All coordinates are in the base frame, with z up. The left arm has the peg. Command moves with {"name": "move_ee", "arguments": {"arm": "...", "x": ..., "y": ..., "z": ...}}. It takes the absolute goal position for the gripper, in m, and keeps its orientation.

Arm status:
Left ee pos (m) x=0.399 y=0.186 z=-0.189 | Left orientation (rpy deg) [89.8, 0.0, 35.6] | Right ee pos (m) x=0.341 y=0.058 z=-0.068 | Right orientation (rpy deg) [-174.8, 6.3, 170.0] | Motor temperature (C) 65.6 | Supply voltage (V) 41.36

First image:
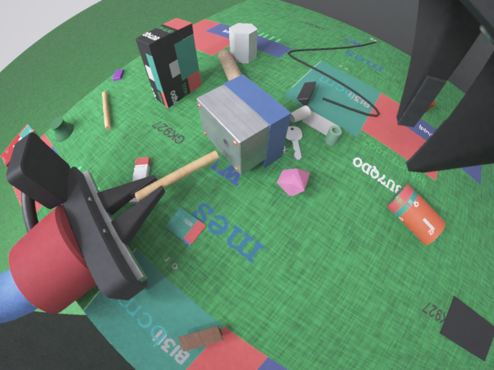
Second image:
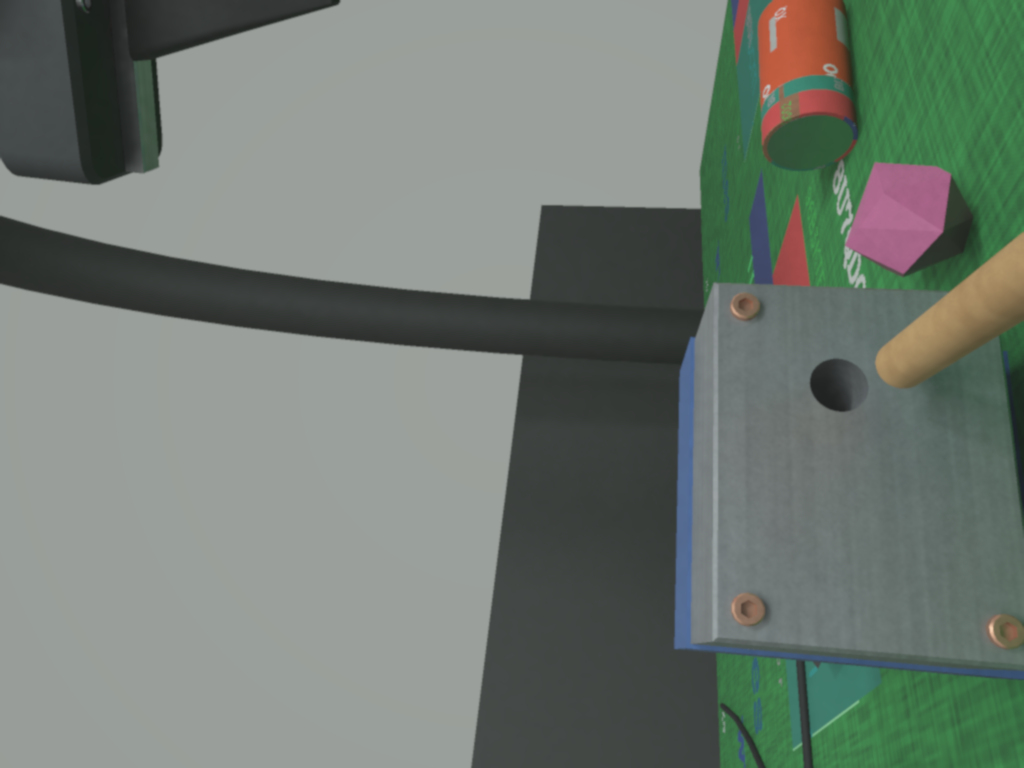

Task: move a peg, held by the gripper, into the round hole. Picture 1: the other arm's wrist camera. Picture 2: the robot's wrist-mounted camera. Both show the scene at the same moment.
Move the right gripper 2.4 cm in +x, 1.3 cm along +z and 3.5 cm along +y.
{"name": "move_ee", "arguments": {"arm": "right", "x": 0.365, "y": 0.093, "z": -0.055}}
